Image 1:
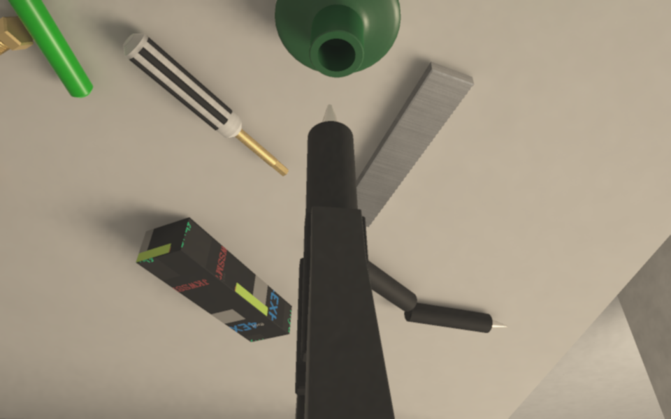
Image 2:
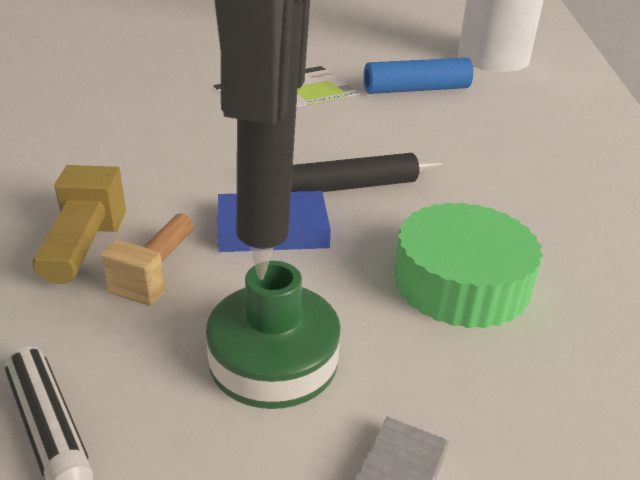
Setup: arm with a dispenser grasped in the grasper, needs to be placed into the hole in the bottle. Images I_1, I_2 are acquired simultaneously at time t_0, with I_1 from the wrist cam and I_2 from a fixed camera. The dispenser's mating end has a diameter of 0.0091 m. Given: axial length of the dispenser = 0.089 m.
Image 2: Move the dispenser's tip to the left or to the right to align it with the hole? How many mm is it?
right, 4.2 mm
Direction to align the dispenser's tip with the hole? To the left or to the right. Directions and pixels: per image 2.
right
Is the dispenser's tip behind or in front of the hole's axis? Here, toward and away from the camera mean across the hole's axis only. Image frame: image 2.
in front
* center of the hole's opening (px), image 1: [336, 55]
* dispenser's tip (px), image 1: [329, 106]
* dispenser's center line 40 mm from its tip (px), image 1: [331, 185]
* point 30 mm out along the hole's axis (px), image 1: [334, 108]
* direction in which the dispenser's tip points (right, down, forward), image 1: [-0.02, -0.77, 0.64]
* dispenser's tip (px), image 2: [260, 277]
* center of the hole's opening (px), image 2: [273, 277]
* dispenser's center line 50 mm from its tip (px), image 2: [265, 138]
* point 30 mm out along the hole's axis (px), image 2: [273, 205]
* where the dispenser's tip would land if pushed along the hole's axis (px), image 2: [261, 303]
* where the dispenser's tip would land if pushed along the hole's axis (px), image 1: [330, 87]
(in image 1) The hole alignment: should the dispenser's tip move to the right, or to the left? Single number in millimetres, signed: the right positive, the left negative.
+1.8
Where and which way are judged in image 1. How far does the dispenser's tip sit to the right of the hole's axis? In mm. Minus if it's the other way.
-1.8
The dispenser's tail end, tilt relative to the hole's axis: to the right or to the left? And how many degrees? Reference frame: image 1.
right, 2°
